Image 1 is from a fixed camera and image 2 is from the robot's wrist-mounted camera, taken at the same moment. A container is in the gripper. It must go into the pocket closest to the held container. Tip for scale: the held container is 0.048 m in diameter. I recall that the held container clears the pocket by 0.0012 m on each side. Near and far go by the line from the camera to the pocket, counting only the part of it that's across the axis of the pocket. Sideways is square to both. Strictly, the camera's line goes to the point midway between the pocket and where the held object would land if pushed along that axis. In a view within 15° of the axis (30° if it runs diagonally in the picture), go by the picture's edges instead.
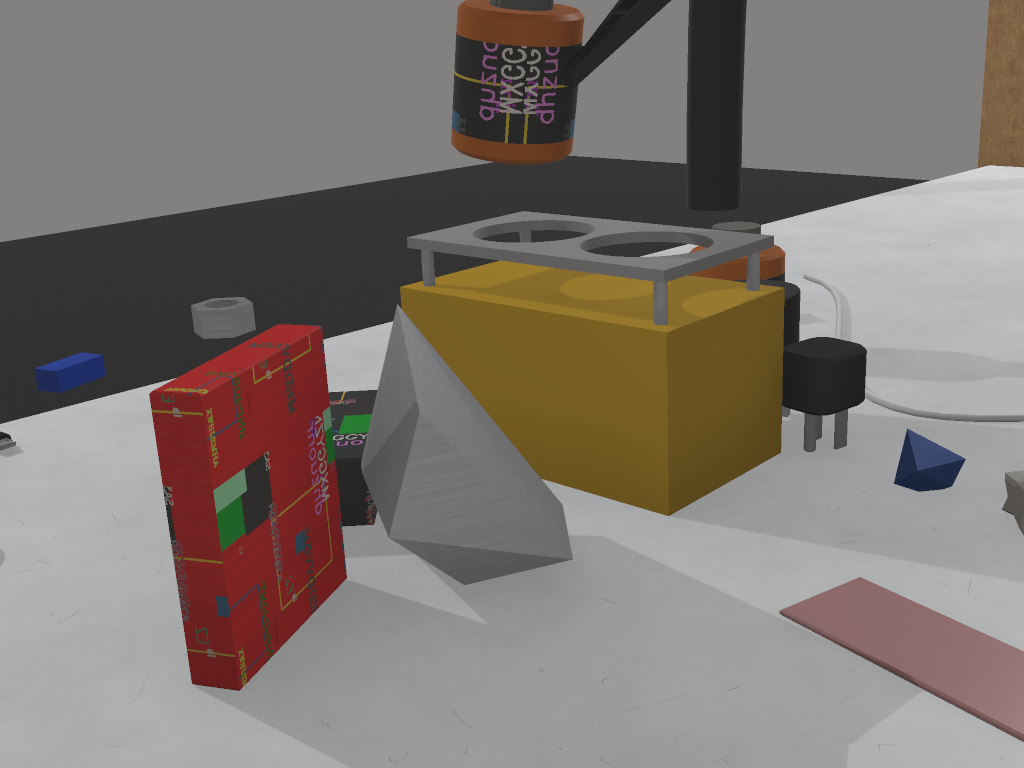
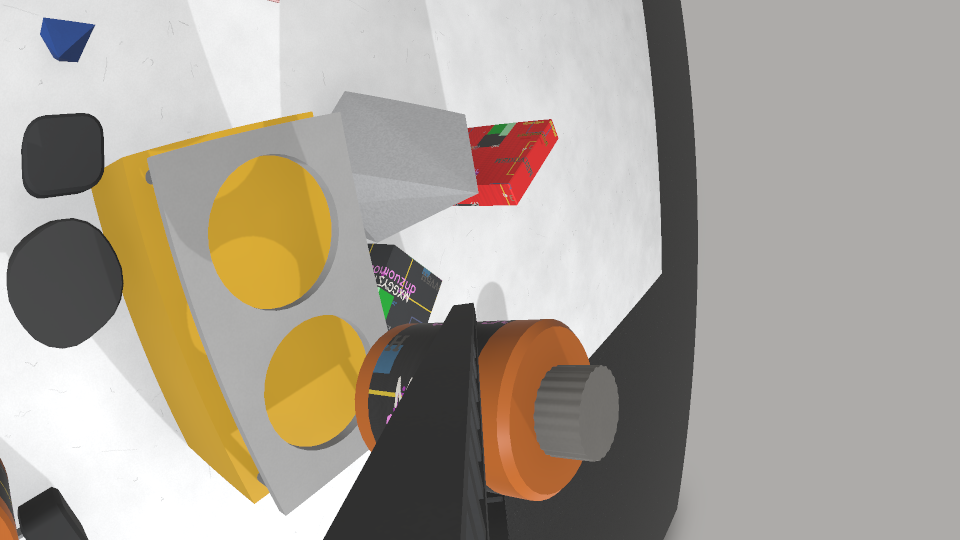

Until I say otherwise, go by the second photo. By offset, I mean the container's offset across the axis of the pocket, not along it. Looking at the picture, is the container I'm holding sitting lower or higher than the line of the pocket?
higher
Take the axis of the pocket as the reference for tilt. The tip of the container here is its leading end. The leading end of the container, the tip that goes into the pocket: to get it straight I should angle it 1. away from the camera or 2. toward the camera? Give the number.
2
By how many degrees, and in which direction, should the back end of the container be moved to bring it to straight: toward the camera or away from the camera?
6°, away from the camera
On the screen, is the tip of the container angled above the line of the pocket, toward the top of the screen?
No
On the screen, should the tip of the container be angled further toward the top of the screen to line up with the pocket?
Yes
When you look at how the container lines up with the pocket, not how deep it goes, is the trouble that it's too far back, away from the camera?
Yes
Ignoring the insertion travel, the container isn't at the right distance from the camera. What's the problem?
It's too far from the camera.
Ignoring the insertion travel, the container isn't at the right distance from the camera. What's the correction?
Bring it closer to the camera.
